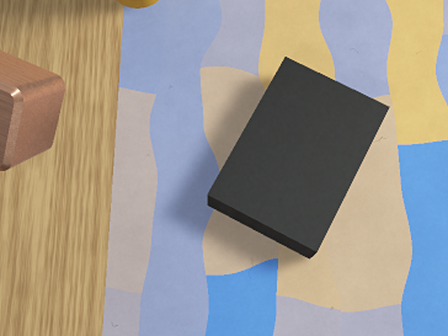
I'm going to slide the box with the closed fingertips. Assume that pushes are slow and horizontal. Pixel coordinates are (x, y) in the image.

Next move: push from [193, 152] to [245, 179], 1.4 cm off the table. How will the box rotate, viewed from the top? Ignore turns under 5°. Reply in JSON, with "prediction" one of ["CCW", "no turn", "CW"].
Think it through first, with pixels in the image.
In the image, it goes mostly right.
The center of mass is at [297, 156].
The push's line passes below the center of mass.
Pushing right, below the center of mass, turns it counterclockwise.
Answer: {"prediction": "CCW"}
